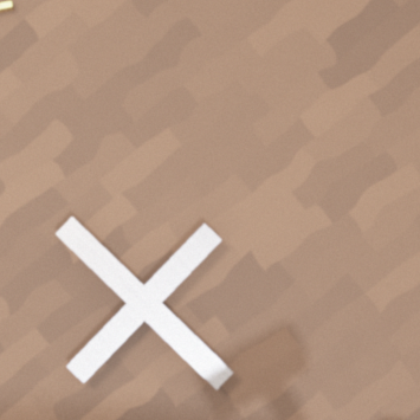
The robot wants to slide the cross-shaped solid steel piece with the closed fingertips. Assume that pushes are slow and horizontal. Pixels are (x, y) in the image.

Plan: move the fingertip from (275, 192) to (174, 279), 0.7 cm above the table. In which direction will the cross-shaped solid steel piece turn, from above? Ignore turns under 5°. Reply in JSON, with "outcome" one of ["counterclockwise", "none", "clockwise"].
{"outcome": "none"}
